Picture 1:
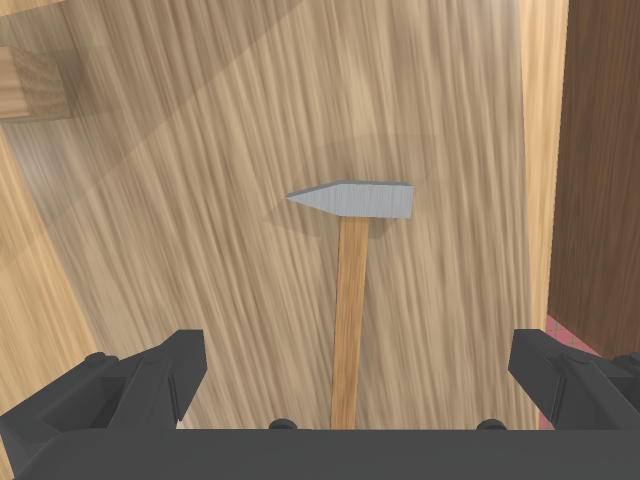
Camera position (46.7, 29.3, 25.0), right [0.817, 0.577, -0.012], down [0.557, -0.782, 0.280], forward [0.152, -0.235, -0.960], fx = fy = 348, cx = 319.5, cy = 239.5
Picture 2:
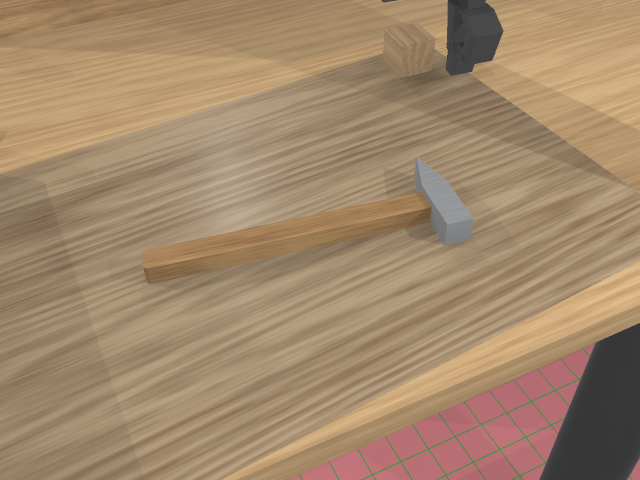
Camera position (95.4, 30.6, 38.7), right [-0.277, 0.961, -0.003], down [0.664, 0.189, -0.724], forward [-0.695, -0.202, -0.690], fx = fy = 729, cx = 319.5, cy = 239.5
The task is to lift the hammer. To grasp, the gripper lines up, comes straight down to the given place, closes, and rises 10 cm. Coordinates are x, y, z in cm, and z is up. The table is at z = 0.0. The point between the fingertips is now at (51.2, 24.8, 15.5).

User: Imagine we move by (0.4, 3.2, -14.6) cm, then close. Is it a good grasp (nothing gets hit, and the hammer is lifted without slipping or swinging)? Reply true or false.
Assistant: false
